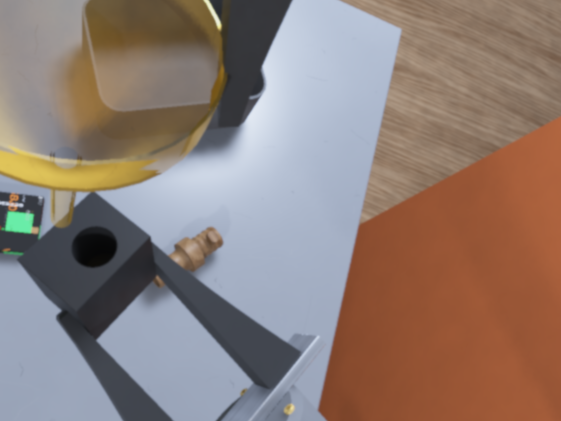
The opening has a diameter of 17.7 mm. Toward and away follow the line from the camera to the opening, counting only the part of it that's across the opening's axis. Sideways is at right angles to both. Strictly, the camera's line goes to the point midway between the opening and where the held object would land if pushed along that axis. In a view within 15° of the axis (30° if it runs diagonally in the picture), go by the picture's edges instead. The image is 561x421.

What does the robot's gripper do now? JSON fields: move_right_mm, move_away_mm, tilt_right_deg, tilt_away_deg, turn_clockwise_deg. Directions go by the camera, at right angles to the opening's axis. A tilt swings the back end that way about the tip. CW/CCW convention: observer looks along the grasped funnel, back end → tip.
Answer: {"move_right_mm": 6.7, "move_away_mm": -3.5, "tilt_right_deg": -13, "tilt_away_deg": 7, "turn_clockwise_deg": 0}
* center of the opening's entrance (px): (94, 246)
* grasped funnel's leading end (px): (61, 218)
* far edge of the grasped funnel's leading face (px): (57, 210)
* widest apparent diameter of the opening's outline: 47 px
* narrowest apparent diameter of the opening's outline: 41 px
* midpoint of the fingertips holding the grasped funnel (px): (93, 110)
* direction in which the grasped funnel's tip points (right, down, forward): [-0.29, 0.39, 0.87]
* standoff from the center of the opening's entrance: 23.2 mm
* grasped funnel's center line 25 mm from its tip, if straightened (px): (42, 180)
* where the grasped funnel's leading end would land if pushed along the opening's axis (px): (74, 246)
